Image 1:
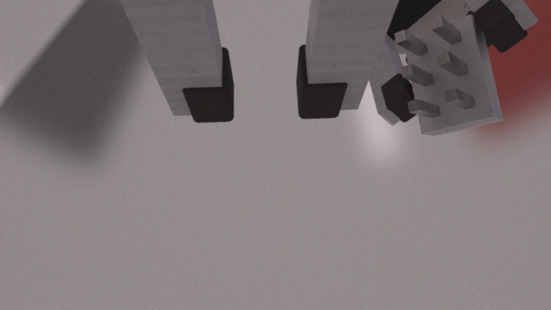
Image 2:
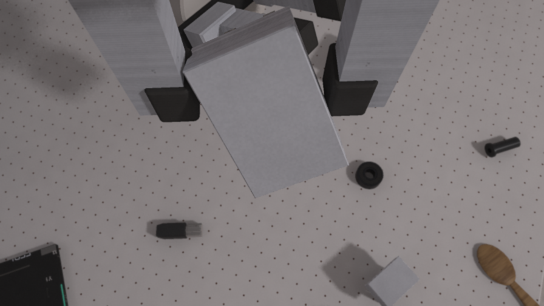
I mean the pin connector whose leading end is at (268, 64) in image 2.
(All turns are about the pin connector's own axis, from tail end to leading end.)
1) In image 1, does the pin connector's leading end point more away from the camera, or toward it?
Toward

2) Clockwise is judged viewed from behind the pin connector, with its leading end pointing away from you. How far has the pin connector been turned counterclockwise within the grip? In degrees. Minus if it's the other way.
22
